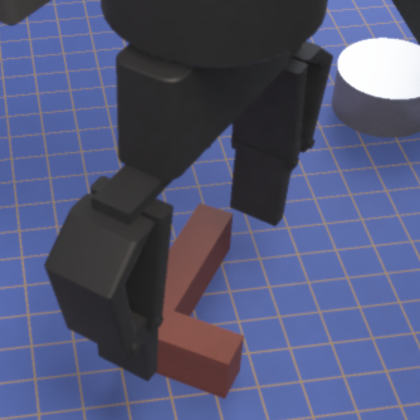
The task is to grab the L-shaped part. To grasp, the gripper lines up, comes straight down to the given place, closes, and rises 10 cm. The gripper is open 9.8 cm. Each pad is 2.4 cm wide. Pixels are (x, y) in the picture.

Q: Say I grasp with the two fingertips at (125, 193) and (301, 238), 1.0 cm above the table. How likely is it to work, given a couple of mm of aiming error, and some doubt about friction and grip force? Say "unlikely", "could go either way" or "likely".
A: could go either way
